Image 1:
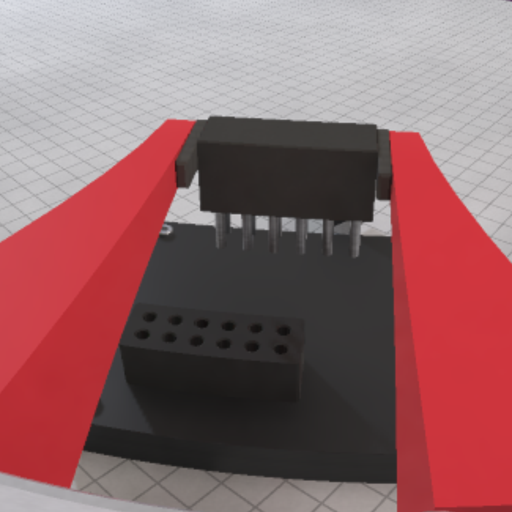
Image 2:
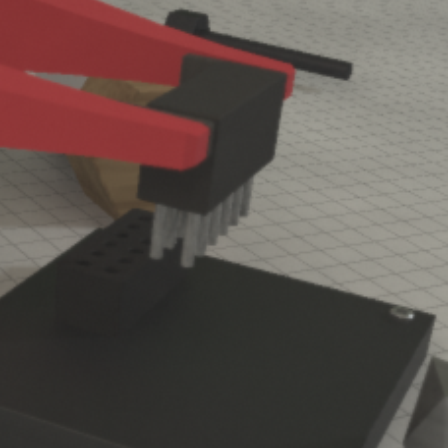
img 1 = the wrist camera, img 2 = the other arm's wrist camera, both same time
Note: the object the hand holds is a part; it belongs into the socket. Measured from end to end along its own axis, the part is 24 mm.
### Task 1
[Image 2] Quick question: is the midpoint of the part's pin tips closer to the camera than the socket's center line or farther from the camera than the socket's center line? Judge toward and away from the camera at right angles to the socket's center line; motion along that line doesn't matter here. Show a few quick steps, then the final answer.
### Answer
Image 2: leading end at [201, 234], socket at [129, 242]
Image 1: leading end at [288, 243], socket at [212, 332]
Let g be the gap along the axis, d the offset away from image 2's camera, and s the offset to the right in image 2
s ≈ 11.9 mm
In image 2 it looks 2.4 mm out along the axis: 0.93 g + 0.38 d - 0.01 s = 2.4
In image 1 it looks 15.8 mm across the axis (right is positive): -0.99 d - 0.12 s = 15.8
Solving: g = 9.8 mm, d = -17.4 mm
=> Closer
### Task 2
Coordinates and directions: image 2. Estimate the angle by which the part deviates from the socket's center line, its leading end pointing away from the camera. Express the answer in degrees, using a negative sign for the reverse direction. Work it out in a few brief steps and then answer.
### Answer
Leading end at [201, 234]
20 mm back along its center line: [217, 112]
If it were straight, that would be at [217, 112]
The difference has a component of 0.0 px farther from the camera
At about 1.86 px/mm, that's 0.0 / 1.86 = 0.0 mm
Its top leans asin(0.0 / 20) = 0° that way
=> 0
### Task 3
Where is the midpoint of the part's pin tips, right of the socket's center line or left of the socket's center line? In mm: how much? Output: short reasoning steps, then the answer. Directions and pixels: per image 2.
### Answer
Leading end at [201, 234], socket at [129, 242]
Gap along the axis ≈ 9.8 mm
Pushed straight in, it lands at [193, 290]
Its miss has a component of 69.8 px right
Scale that way ≈ 5.87 px/mm
Offset = 69.8 / 5.87 = 11.9 mm
=> 11.9 mm right
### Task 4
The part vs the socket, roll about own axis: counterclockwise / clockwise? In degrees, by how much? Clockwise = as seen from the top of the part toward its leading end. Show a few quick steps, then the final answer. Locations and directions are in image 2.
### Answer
Across its leading end, its midline runs from [180, 229] to [221, 239]
Matched to the socket, that would run from [180, 229] to [221, 239]
So it's rolled about 0°
=> 0 degrees
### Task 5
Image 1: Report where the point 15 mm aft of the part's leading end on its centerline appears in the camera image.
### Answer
[288, 176]
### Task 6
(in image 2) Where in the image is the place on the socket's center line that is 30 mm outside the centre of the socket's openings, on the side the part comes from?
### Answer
[147, 74]
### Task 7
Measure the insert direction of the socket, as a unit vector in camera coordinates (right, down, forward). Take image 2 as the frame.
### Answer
[-0.09, 0.87, 0.48]
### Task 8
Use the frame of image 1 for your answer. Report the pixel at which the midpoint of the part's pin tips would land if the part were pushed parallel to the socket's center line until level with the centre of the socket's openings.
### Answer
[288, 282]
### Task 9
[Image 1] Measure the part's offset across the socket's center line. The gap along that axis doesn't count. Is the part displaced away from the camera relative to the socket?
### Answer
Yes
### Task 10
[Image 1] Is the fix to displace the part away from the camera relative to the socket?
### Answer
No
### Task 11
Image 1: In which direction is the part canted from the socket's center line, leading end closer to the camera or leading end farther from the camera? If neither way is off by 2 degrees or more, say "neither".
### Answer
neither
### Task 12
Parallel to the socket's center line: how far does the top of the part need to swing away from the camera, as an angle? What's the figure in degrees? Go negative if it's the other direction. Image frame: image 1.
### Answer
0
